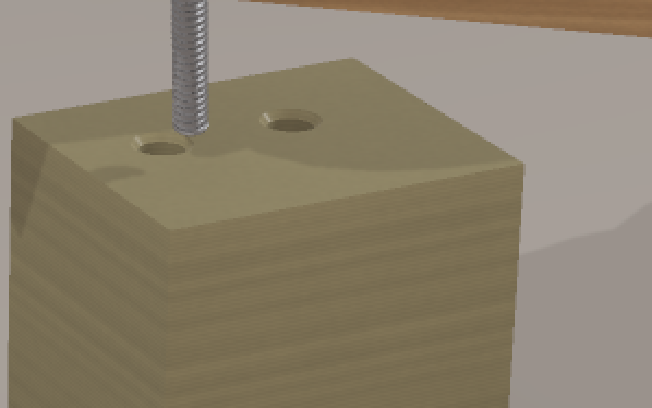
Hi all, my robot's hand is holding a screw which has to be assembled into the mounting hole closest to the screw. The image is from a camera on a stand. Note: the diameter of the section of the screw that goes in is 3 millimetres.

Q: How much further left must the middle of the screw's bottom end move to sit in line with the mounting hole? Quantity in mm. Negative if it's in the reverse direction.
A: 2.3
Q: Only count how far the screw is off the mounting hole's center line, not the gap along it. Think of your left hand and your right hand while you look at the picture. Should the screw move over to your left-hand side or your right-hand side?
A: It should move over to the left-hand side.
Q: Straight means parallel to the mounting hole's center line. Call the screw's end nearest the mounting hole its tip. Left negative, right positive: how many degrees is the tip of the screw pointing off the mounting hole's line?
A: 2°
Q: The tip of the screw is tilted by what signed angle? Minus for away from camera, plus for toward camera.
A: -18°
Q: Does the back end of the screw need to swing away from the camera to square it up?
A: Yes
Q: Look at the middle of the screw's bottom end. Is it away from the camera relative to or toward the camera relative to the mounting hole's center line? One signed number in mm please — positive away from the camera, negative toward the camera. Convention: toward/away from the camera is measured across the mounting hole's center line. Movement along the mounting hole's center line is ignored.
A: -3.2
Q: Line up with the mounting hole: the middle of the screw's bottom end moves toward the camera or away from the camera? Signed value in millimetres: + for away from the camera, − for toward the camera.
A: 3.2
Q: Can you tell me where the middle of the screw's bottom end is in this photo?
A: [190, 125]
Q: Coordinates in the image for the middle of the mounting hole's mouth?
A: [162, 143]
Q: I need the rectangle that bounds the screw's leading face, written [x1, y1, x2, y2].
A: [172, 114, 208, 137]
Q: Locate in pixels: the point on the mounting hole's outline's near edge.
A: [161, 152]
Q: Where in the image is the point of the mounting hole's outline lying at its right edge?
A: [186, 144]
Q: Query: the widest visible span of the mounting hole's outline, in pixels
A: 48 px
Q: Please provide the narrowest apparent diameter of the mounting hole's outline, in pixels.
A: 18 px
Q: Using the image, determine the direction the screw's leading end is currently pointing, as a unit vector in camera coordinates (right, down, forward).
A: [0.06, 0.71, 0.71]
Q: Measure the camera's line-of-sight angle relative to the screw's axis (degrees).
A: 51°
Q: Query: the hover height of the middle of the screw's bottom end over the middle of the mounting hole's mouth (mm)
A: 2.8 mm
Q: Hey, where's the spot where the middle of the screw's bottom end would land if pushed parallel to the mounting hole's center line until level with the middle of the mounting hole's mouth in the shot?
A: [189, 158]
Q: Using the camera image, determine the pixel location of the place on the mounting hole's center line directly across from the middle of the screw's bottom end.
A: [163, 111]
